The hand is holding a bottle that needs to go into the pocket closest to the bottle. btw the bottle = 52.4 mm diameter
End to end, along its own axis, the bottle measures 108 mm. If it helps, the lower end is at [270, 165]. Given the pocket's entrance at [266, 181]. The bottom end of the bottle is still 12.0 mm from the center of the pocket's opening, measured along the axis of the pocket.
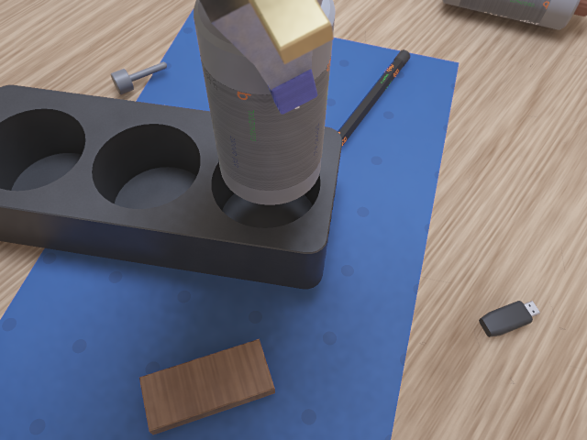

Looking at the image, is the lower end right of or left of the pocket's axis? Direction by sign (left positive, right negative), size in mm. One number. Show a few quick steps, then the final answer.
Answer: Lower end at [270, 165], pocket at [266, 181]
Gap along the axis ≈ 12.0 mm
Pushed straight in, it lands at [271, 178]
Its miss has a component of 5.3 px right
Scale that way ≈ 1.85 px/mm
Offset = 5.3 / 1.85 = 2.9 mm
Answer: -2.9
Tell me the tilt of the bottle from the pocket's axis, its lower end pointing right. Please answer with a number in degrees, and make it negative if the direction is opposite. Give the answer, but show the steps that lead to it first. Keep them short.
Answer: Lower end at [270, 165]
50 mm back along its center line: [267, 95]
If it were straight, that would be at [267, 95]
The difference has a component of 0.0 px right
At about 2.27 px/mm, that's 0.0 / 2.27 = 0.0 mm
Its upper end leans asin(0.0 / 50) = 0° that way
Answer: 0
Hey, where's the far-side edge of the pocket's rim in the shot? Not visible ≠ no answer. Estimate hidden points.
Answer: [264, 139]
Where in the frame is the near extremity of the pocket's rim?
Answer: [268, 227]
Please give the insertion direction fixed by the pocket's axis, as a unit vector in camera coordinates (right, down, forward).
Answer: [-0.01, 0.52, 0.85]
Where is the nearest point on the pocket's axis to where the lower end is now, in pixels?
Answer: [265, 167]
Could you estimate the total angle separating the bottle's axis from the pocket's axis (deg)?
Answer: 0 degrees
